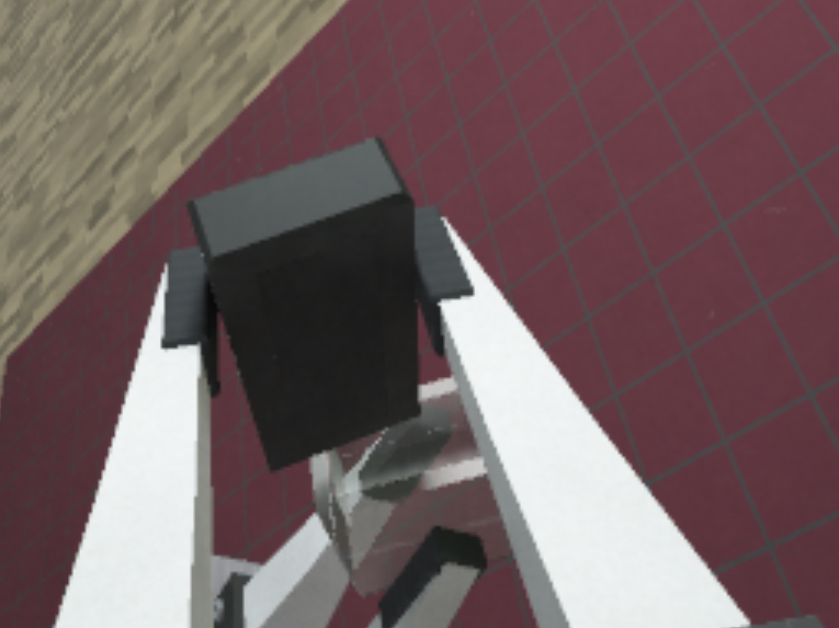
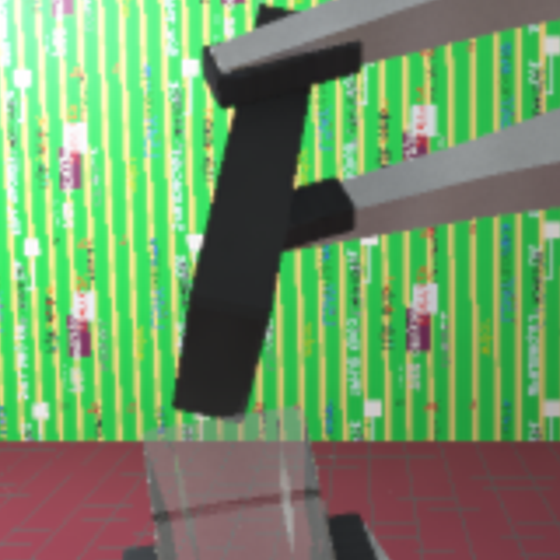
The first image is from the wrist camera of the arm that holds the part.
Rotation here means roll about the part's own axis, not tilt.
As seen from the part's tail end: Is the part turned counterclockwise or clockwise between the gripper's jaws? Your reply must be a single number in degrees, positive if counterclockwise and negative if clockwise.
11
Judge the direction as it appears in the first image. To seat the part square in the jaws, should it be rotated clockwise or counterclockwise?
Clockwise
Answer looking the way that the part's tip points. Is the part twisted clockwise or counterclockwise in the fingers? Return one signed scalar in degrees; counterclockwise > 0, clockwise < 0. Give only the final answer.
11
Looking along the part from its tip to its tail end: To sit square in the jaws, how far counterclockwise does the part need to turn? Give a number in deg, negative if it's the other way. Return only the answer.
11
